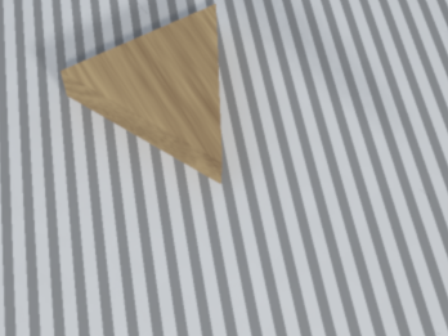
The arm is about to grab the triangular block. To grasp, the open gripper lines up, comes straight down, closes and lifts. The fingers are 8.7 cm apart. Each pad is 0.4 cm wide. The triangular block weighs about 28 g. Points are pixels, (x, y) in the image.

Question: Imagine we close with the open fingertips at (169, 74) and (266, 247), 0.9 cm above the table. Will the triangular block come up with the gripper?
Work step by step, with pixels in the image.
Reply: Way in: a finger hits the triangular block at (170, 52).
Answer: No
